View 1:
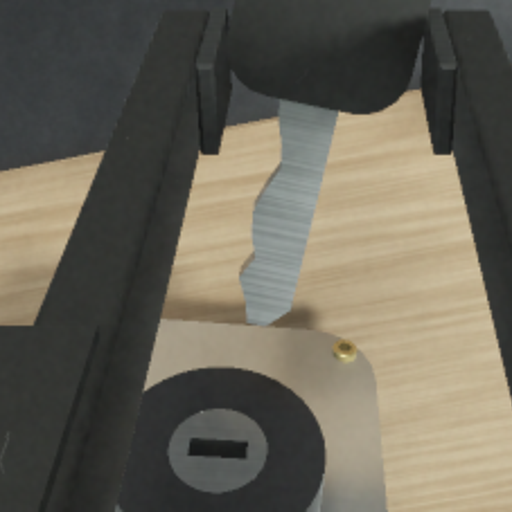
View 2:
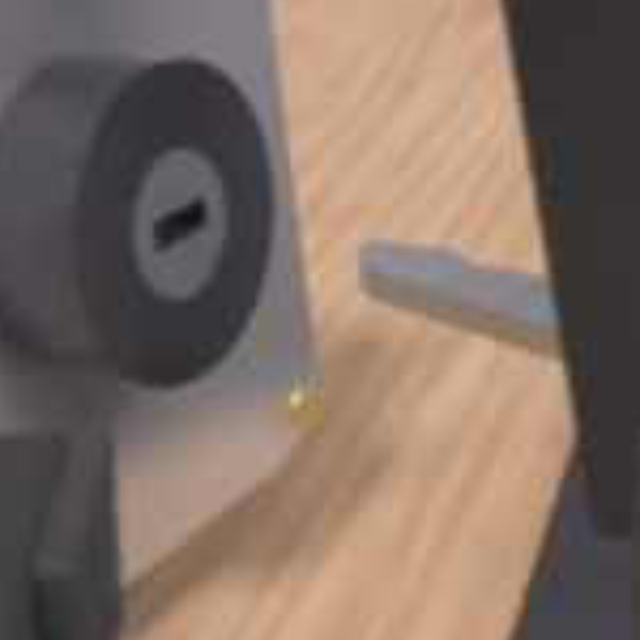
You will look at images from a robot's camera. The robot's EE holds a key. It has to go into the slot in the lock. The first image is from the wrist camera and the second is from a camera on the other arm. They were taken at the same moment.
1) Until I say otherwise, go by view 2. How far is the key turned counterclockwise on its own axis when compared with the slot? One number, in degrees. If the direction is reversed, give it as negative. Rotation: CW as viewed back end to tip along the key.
0
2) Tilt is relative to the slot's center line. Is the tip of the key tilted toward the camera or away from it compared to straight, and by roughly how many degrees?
Away from the camera, 4°
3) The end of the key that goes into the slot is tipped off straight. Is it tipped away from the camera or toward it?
away
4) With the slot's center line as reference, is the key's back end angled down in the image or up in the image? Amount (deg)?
10° down
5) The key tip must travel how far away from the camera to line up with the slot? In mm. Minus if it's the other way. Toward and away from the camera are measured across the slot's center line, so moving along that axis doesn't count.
3.5
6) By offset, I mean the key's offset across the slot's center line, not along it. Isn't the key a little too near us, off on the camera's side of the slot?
Yes
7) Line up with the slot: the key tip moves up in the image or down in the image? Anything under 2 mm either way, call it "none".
none
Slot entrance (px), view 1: (218, 448)
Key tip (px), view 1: (256, 318)
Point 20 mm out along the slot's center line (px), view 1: (226, 333)
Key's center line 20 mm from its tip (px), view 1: (288, 183)
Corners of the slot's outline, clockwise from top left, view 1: (190, 437), (248, 441), (246, 459), (187, 455)
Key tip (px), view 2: (368, 258)
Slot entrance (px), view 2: (180, 224)
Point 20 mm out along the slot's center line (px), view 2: (363, 241)
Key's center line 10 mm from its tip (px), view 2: (462, 288)
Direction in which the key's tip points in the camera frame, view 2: [-0.79, -0.27, 0.56]
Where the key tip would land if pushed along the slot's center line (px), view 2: (156, 238)
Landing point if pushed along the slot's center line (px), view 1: (245, 450)
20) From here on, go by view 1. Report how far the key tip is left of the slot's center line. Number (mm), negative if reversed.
-3.8
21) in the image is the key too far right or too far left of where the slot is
too far right
